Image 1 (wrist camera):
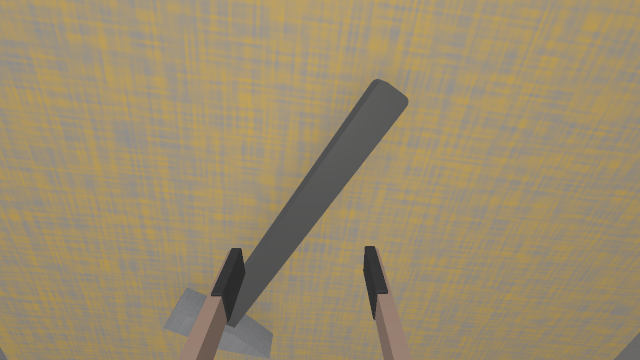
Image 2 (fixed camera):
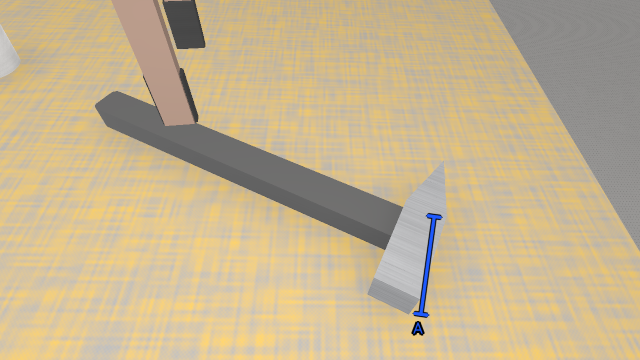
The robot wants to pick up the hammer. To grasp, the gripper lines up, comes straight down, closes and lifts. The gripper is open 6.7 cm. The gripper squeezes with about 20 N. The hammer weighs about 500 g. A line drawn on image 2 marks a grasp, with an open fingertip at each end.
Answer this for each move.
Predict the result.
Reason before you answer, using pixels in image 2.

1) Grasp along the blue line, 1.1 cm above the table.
Open fingertips: [420, 314] and [434, 216]
Way in: a finger hits the hammer at [428, 194].
Answer: A finger hits the hammer on the way in.
